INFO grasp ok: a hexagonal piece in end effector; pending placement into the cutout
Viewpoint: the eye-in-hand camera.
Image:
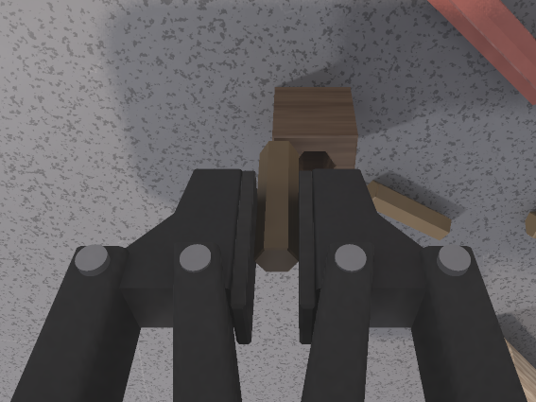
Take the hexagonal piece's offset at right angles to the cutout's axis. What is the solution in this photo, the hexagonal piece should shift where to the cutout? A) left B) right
B
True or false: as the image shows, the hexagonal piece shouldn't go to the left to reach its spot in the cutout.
True
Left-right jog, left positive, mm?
-7.5 mm
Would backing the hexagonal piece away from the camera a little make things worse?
No
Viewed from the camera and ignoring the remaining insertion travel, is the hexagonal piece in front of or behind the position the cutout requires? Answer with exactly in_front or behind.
in_front
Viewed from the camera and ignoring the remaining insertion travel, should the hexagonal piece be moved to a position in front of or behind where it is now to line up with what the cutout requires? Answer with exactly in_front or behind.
behind
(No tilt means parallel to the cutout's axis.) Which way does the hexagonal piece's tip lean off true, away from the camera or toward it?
Toward
